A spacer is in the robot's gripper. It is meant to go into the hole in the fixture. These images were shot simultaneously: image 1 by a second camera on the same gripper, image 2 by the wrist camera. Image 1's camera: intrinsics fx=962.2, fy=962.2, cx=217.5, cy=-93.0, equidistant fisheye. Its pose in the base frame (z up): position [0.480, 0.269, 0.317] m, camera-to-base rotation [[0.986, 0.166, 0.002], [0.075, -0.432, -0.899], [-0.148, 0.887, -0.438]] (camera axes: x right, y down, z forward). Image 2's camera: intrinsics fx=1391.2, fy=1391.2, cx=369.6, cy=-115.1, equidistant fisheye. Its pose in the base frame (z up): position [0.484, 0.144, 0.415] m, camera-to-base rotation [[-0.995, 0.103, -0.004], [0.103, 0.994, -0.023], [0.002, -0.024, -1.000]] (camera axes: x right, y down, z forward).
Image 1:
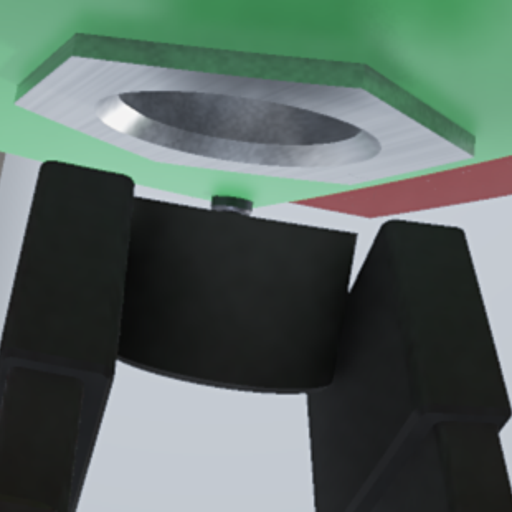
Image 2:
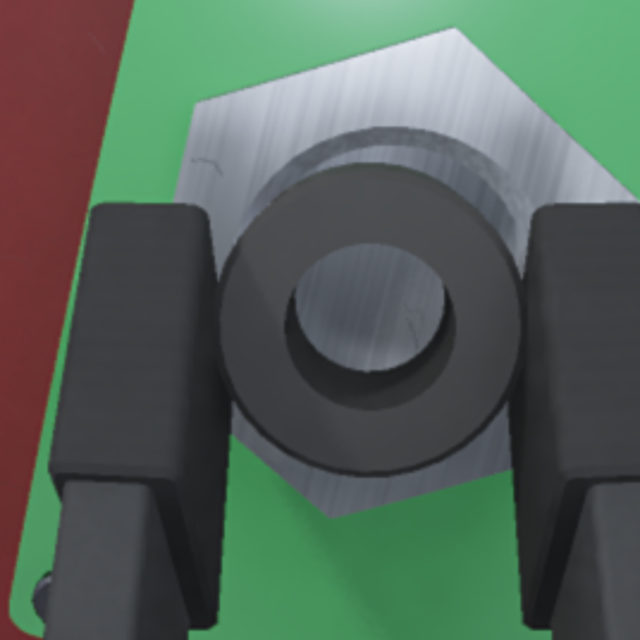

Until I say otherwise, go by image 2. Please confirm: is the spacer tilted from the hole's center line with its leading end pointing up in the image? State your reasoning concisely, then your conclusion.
Leading end at x=369, y=298
10 mm back along its center line: x=370, y=316
If it were straight, that would be at x=369, y=334
The difference has a component of 17.4 px up in the image
At about 12.61 px/mm, that's 17.4 / 12.61 = 1.4 mm
Its tail end leans asin(1.4 / 10) = 8° that way, so its leading end points down in the image
Answer: no

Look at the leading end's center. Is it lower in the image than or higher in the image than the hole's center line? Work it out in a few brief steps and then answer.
Leading end at x=369, y=298, hole at x=391, y=285
Gap along the axis ≈ 7.8 mm
Pushed straight in, it lands at x=369, y=275
Its miss has a component of 10.2 px up in the image
Scale that way ≈ 10.93 px/mm
Offset = 10.2 / 10.93 = 0.9 mm
Answer: higher
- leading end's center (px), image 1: x=242, y=215
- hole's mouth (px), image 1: x=236, y=134
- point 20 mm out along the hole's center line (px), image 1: x=206, y=335
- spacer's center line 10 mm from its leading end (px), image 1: x=224, y=314
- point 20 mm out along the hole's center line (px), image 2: x=395, y=354
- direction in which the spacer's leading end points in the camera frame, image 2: [0.00, 0.16, 0.99]
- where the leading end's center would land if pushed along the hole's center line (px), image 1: x=253, y=139
